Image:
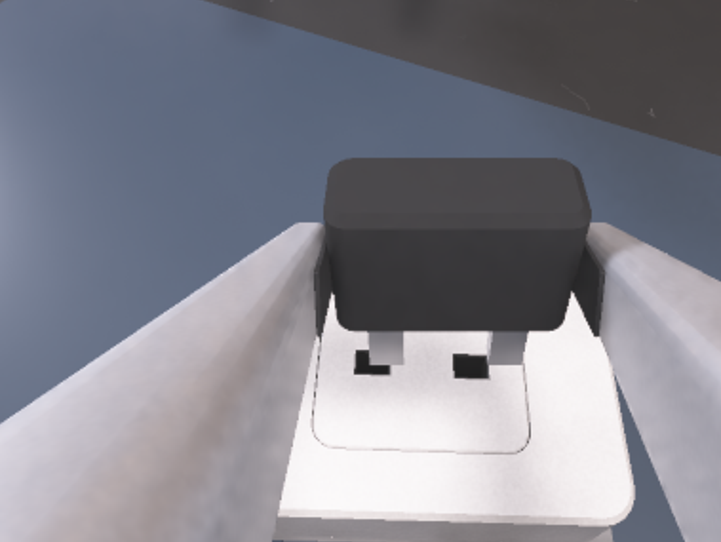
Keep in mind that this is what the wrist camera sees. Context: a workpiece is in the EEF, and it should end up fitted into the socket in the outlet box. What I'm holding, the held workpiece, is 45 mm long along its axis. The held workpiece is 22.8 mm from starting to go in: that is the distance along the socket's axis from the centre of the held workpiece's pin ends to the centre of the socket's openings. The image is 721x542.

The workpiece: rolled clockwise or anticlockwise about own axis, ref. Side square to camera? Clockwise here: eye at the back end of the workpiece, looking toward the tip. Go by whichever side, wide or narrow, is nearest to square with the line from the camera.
Anticlockwise

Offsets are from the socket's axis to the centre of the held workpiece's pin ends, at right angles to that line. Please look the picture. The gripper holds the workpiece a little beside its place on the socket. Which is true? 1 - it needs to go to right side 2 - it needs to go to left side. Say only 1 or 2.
2

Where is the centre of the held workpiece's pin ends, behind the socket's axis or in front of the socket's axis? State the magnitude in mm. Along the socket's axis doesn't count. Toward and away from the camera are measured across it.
6.9 mm in front

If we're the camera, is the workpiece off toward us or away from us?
toward us

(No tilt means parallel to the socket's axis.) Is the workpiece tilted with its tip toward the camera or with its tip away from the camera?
It's tilted 8° with its tip toward the camera.

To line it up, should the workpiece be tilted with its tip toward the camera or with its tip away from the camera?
Tilt it 8° with its tip away from the camera.

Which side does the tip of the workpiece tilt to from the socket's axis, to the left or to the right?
Right

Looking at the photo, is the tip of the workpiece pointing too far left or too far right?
It's pointing too far right.

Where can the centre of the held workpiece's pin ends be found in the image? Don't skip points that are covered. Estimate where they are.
(445, 357)

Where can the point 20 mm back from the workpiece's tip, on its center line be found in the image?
(449, 291)

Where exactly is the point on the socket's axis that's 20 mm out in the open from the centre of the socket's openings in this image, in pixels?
(430, 325)

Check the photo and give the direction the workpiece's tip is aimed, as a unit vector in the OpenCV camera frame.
[0.00, 0.74, 0.67]

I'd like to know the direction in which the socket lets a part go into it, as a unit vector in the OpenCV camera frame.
[-0.07, 0.62, 0.78]

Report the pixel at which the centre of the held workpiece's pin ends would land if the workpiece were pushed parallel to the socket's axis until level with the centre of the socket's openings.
(433, 399)

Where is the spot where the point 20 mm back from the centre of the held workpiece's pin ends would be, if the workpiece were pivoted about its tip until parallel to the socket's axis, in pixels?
(459, 308)
